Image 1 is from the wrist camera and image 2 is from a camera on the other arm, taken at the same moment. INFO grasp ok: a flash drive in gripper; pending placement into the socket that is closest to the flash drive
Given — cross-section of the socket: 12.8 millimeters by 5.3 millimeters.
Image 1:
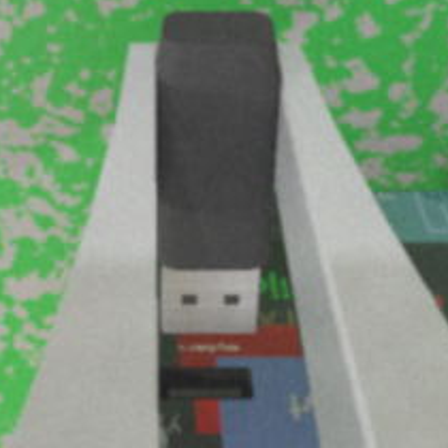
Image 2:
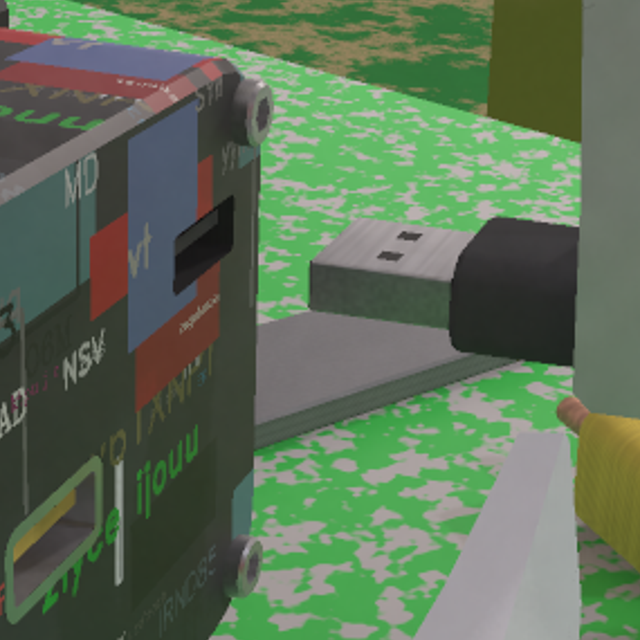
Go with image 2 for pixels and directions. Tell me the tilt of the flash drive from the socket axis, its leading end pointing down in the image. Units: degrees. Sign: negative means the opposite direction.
0.0
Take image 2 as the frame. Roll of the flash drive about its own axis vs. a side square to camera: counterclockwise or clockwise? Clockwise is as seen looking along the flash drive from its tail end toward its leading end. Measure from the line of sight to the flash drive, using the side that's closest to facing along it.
Counterclockwise
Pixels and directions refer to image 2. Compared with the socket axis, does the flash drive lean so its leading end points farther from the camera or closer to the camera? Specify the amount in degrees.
Farther, 0.1°
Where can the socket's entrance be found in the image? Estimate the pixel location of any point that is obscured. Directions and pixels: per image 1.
(204, 383)
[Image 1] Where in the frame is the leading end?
(208, 320)
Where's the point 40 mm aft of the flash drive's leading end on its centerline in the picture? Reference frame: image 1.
(217, 49)
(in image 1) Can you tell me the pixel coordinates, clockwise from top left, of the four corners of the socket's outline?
(156, 366), (250, 366), (254, 399), (156, 399)
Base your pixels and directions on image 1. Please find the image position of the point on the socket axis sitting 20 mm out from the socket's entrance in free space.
(208, 265)
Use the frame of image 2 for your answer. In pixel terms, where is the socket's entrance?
(204, 243)
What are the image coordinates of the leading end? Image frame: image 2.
(332, 261)
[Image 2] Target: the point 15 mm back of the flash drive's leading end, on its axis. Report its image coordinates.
(507, 286)
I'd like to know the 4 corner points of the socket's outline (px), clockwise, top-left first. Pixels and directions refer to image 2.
(173, 238), (234, 192), (233, 249), (173, 298)
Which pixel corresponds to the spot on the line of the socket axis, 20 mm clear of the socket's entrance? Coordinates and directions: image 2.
(436, 276)
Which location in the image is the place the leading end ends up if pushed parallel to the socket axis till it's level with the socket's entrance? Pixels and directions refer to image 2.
(203, 244)
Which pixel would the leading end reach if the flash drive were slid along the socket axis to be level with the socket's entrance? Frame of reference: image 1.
(206, 383)
